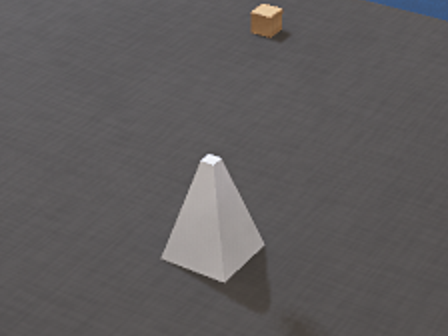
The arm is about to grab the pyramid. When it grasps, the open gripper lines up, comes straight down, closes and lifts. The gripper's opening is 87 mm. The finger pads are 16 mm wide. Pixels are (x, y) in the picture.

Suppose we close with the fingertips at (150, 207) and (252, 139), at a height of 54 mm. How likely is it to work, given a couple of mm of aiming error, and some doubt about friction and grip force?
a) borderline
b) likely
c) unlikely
b
